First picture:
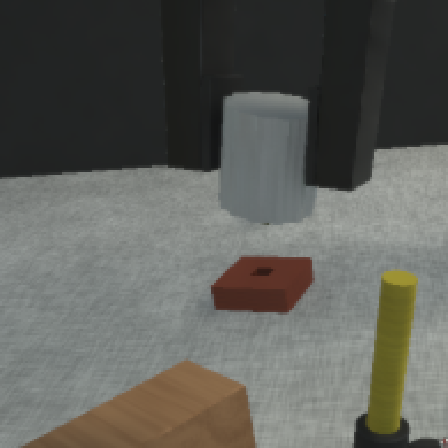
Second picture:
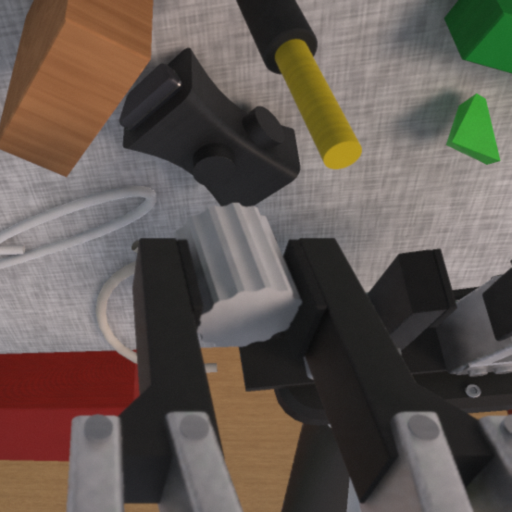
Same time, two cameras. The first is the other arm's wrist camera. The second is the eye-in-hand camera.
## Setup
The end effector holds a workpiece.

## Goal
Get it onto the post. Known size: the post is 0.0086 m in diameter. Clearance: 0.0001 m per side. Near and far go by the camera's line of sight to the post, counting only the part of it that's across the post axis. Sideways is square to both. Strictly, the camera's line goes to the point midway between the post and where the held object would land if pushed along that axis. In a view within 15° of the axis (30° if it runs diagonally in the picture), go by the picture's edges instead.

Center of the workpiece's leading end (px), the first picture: (267, 205)
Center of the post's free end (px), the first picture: (399, 277)
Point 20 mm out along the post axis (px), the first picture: (409, 197)
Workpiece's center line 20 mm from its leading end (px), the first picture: (274, 118)
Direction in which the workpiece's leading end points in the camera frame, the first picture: [-0.13, 0.88, 0.45]
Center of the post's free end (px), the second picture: (342, 155)
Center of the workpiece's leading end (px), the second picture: (219, 236)
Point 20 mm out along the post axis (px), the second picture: (374, 217)
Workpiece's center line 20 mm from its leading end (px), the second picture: (244, 308)
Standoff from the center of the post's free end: 15.5 mm
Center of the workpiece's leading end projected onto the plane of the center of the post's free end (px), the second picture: (205, 188)
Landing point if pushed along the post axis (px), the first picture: (265, 267)

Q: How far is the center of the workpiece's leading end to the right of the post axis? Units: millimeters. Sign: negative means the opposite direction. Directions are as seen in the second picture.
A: -31.1

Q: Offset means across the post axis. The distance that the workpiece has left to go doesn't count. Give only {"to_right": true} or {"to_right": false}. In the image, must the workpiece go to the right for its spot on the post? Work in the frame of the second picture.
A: {"to_right": true}

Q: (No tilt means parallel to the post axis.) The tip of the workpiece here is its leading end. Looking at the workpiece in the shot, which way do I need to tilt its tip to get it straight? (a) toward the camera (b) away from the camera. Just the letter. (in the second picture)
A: b

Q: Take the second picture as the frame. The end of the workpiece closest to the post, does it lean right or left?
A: It leans left.

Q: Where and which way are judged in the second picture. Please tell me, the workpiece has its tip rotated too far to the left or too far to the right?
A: Too far to the left.

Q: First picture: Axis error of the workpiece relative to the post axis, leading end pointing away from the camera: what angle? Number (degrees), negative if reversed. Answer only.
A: 2

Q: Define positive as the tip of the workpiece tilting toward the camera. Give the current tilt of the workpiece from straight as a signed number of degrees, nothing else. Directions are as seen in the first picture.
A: -2
